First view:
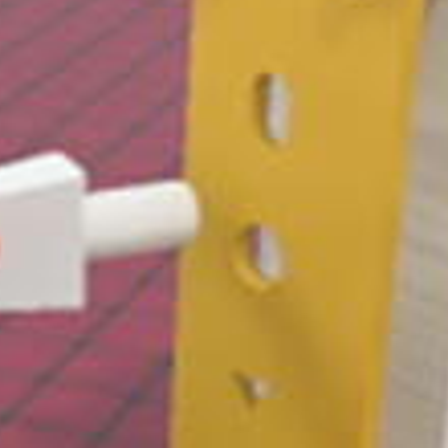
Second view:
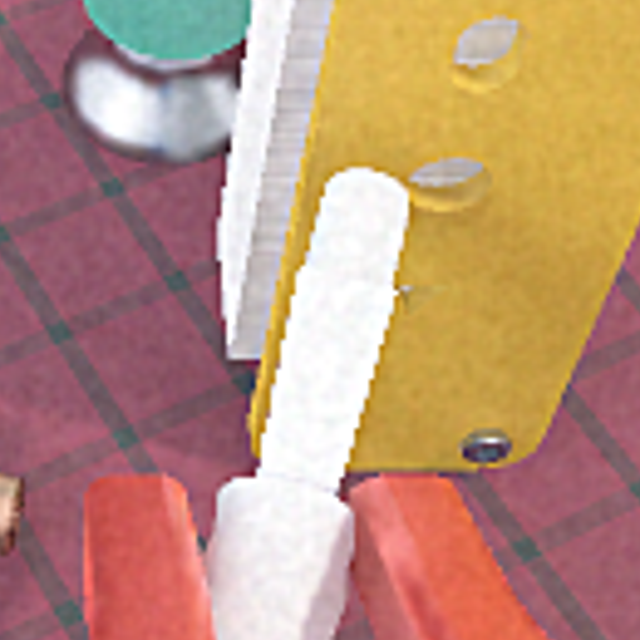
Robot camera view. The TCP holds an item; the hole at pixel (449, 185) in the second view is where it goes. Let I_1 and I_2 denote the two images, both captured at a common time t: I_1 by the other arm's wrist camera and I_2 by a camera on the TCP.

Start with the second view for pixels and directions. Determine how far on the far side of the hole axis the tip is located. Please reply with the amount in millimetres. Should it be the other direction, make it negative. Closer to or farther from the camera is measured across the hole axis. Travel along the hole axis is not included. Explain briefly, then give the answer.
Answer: The second view: tip at [368, 195], hole at [449, 185]
The first view: tip at [184, 213], hole at [257, 256]
Let g be the gap along the axis, d the offset away from the second view's camera, and s the offset to the right in the second view
s ≈ -6.3 mm
In the second view it looks -0.3 mm out along the axis: 0.8 g + 0.6 d + 0.01 s = -0.3
In the first view it looks -6.7 mm across the axis (down is positive): 0.97 d + 0.24 s = -6.7
Solving: g = 3.7 mm, d = -5.3 mm
Final answer: -5.3
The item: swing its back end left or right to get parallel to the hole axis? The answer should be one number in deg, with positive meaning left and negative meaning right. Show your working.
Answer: Tip at [368, 195]
30 mm back along its center line: [285, 531]
If it were straight, that would be at [420, 546]
The difference has a component of 130.5 px left
At about 14.83 px/mm, that's 130.5 / 14.83 = 8.8 mm
Its back end leans asin(8.8 / 30) = 17° that way, so its tip points right
Final answer: -17
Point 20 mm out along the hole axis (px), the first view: [116, 301]
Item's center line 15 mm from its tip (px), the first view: [54, 232]
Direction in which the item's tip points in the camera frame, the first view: [0.93, -0.20, 0.32]
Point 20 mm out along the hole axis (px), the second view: [488, 399]
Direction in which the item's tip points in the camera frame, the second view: [0.30, -0.77, 0.57]
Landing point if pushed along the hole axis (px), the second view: [362, 158]
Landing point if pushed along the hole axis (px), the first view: [210, 205]
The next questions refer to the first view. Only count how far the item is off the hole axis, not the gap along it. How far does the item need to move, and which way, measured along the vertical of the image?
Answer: 6.6 mm toward the bottom
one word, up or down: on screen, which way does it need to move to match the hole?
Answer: down
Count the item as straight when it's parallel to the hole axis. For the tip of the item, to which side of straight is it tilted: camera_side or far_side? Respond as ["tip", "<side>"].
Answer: ["tip", "camera_side"]
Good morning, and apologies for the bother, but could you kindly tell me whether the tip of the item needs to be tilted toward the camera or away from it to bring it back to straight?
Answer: Away
